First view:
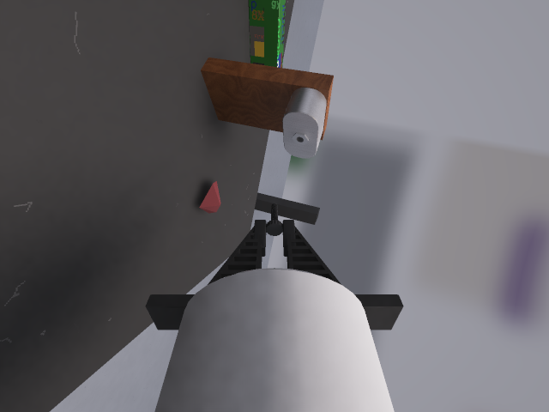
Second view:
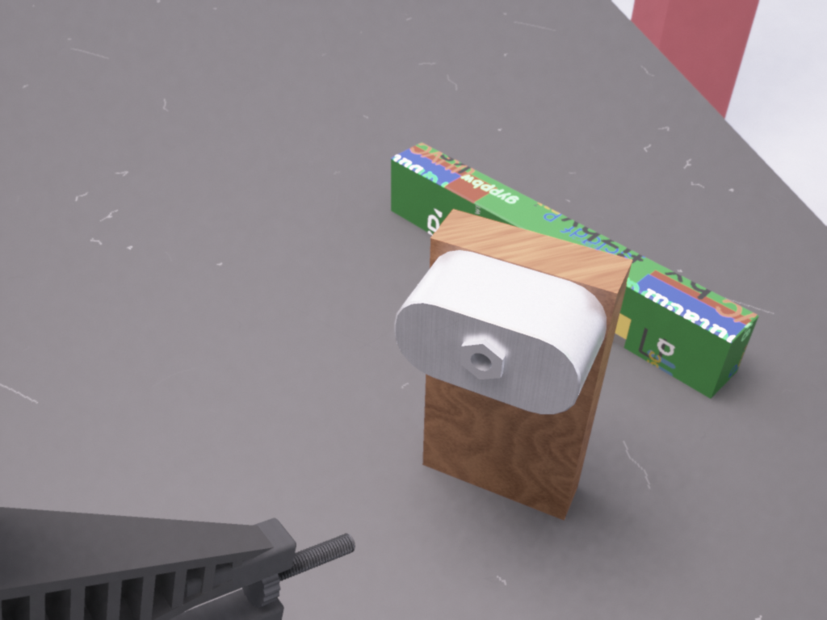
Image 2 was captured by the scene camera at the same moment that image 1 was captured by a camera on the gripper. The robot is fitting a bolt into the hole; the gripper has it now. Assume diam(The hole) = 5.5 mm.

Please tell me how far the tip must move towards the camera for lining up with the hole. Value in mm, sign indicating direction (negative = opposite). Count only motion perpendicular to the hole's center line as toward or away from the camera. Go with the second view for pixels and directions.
+2
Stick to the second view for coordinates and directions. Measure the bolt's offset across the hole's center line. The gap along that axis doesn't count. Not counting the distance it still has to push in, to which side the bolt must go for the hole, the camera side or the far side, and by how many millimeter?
To the camera side, 2 mm.
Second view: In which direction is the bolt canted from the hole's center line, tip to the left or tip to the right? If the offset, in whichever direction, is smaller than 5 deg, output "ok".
Right
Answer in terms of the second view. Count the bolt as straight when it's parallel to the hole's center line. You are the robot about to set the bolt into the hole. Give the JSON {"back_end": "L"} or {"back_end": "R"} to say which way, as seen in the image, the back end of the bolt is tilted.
{"back_end": "L"}
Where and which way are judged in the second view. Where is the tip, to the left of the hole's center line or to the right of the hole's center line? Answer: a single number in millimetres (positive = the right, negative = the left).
-4
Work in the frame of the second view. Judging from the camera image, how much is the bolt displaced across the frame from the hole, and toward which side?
4 mm toward the left
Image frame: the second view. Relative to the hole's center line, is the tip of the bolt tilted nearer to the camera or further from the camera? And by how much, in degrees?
Further, 10 deg
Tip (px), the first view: (274, 205)
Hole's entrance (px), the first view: (300, 139)
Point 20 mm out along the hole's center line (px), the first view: (292, 161)
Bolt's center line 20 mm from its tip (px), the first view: (274, 227)
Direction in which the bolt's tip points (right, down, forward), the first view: [0.00, -0.61, 0.79]
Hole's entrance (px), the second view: (481, 362)
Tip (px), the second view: (349, 542)
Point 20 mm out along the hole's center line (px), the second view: (447, 418)
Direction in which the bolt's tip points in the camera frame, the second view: [0.76, -0.14, 0.63]
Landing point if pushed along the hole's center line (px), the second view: (463, 358)
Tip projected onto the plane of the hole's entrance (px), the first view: (298, 135)
